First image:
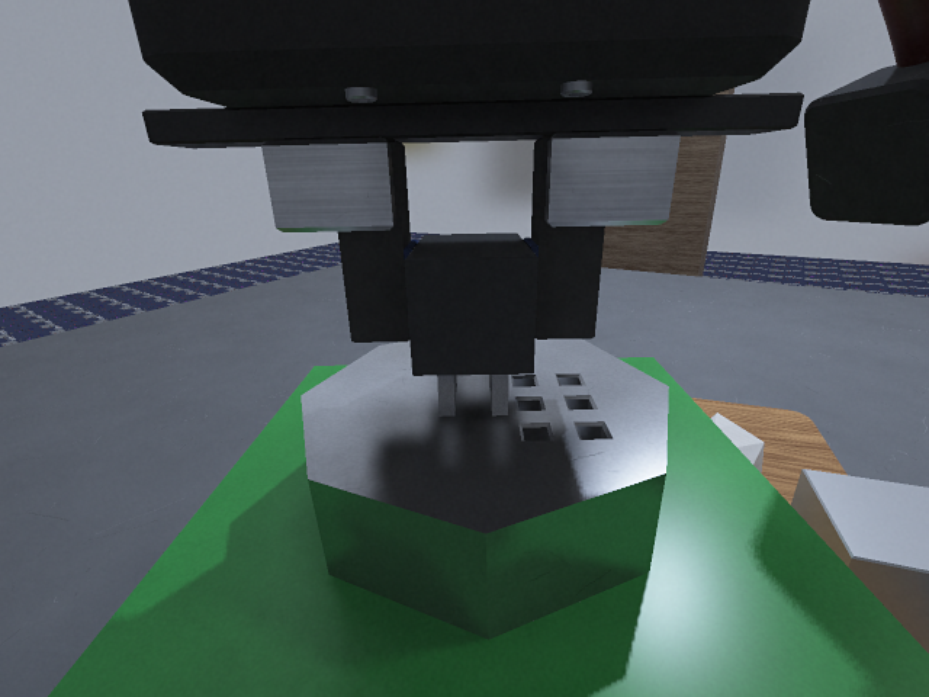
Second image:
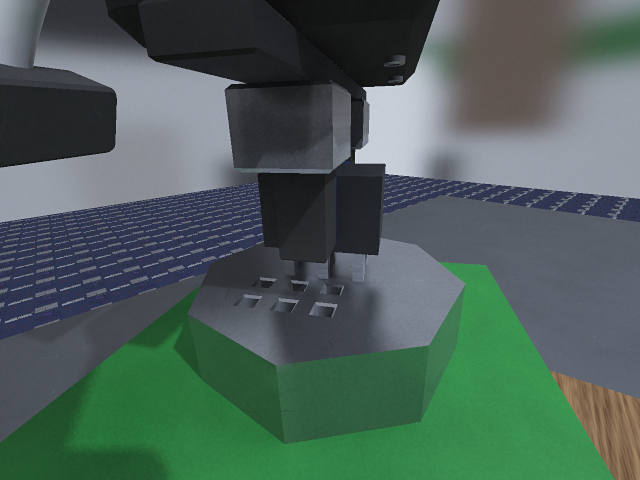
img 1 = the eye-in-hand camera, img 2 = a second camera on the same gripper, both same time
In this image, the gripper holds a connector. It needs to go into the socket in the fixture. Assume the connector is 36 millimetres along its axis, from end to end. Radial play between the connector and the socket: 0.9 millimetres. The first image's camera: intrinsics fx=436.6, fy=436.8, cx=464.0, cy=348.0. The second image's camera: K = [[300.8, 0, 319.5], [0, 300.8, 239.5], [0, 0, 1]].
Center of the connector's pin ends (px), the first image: [473, 388]
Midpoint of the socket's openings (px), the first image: [554, 402]
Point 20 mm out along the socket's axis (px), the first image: [558, 323]
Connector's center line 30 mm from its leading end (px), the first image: [471, 271]
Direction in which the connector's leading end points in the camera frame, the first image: [0.02, 0.93, 0.37]
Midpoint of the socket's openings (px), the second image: [291, 294]
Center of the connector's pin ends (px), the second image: [327, 268]
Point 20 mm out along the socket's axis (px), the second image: [286, 235]
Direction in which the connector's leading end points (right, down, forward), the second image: [0.02, 0.93, 0.37]
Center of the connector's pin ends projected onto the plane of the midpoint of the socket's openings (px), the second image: [327, 269]
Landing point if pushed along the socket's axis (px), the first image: [473, 390]
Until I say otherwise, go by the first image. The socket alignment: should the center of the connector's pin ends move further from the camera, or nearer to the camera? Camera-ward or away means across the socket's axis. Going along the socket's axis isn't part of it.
Nearer
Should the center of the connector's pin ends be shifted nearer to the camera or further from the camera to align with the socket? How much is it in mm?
Nearer, 5.7 mm
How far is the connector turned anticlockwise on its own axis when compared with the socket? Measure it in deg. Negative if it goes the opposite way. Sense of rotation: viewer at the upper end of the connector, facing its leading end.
1
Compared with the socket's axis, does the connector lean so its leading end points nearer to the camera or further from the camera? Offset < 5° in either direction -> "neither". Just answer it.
neither
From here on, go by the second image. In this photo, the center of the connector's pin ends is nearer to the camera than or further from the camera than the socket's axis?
Further
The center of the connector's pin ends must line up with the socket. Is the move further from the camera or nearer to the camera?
Nearer
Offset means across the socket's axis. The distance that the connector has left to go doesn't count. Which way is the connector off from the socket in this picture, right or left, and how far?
Right, 12.8 mm
